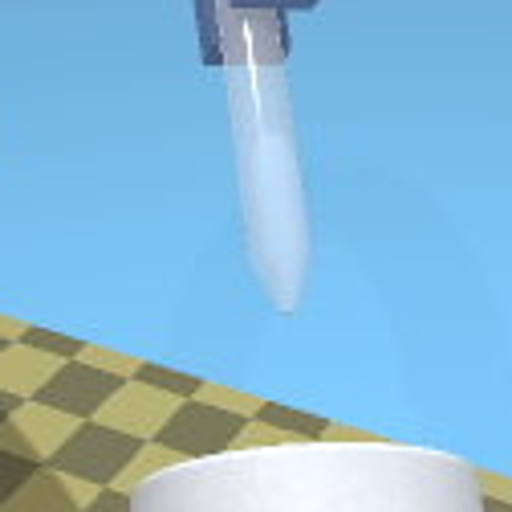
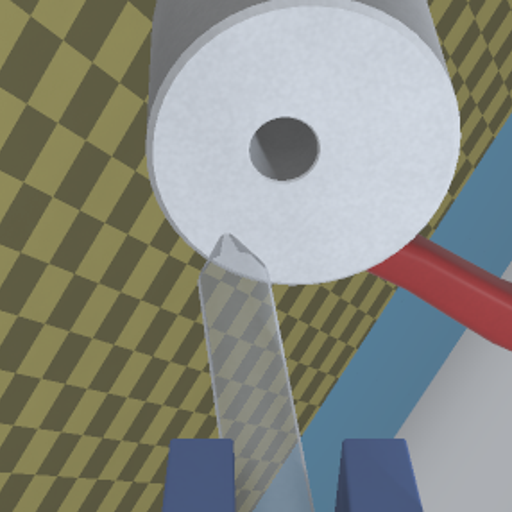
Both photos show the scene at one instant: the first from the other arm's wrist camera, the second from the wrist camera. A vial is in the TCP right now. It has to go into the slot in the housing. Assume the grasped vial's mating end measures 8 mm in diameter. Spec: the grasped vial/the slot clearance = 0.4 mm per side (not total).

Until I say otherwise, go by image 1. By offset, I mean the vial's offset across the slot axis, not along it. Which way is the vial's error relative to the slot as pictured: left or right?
Left
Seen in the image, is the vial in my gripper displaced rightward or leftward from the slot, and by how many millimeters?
Leftward, 1 mm
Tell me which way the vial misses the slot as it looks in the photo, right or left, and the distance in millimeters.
Left, 1 millimeter
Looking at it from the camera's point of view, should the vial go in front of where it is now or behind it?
front
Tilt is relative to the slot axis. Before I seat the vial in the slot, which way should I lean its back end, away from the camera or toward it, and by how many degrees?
Away from the camera, by 7 degrees.
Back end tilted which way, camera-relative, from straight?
Toward the camera.
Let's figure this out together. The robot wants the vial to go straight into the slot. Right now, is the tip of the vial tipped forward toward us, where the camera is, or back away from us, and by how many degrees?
Back away from us, 7 degrees.
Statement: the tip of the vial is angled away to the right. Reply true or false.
true
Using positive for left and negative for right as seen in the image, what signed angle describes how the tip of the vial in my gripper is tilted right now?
-5°
